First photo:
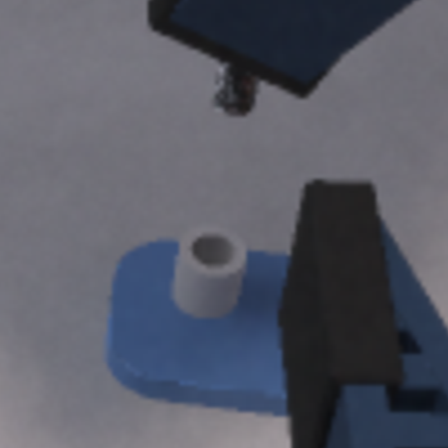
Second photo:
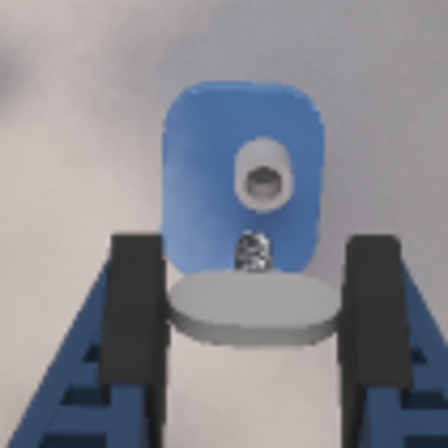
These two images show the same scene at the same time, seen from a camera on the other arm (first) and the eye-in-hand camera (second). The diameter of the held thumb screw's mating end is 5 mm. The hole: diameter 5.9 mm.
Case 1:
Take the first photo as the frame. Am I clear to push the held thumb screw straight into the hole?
Not yet. Move the held thumb screw 1.1 mm right and 1.9 mm away from the camera. Then push it straight in.
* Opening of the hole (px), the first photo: (213, 250)
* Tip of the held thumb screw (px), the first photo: (233, 104)
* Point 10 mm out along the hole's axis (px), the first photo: (224, 196)
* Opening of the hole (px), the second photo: (263, 184)
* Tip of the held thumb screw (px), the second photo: (253, 247)
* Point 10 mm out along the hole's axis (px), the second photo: (264, 209)
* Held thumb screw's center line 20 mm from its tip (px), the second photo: (254, 317)
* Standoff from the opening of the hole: 26.6 mm
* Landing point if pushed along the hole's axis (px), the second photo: (252, 175)
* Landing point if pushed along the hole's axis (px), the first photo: (202, 258)
